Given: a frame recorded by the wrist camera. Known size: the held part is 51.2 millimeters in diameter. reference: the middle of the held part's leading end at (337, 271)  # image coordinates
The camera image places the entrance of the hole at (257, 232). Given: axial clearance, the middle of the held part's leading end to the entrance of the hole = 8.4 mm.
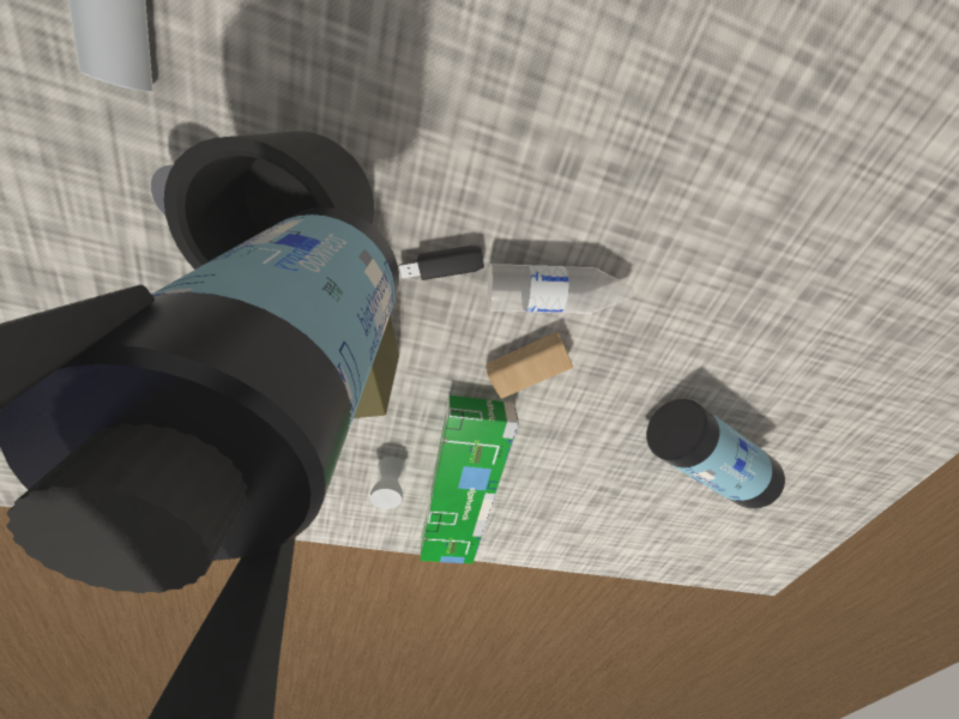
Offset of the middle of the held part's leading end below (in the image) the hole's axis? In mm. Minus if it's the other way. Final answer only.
14.1
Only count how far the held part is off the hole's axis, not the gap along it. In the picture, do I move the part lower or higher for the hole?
Move it higher in the picture.
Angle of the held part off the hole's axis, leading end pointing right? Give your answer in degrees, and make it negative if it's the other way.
1
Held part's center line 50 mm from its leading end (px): (293, 325)
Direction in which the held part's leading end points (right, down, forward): [-0.05, -0.52, 0.85]
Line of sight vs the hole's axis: 28°
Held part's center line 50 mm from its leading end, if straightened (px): (296, 326)
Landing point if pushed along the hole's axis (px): (342, 265)
